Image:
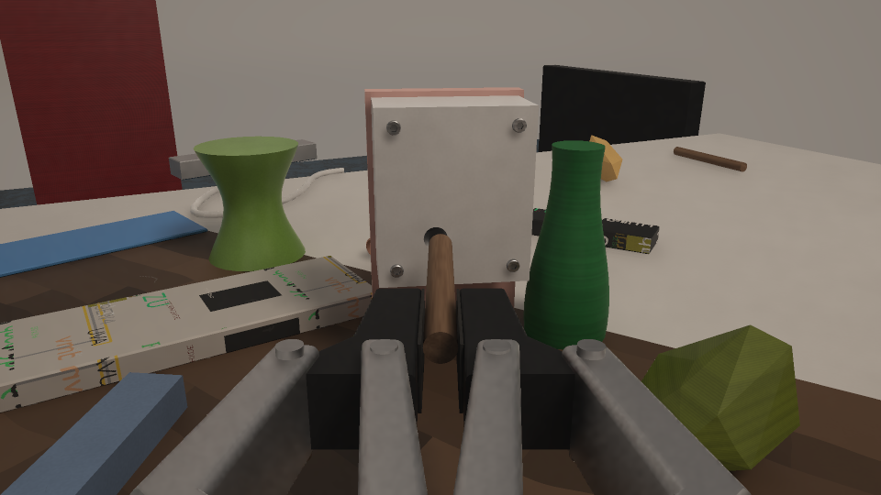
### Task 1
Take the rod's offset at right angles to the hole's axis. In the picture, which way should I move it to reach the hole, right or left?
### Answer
left
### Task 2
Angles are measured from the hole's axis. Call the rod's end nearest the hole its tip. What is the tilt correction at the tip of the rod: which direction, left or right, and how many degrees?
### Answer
Left, 6°
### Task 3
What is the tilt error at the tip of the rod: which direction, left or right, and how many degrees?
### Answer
Right, 6°
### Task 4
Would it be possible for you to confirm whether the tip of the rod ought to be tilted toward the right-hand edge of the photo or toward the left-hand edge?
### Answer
It ought to be tilted toward the left-hand edge.
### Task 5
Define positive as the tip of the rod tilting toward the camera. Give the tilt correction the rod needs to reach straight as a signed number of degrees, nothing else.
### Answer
5
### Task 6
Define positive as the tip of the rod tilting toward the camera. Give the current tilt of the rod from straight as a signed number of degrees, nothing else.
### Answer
-5
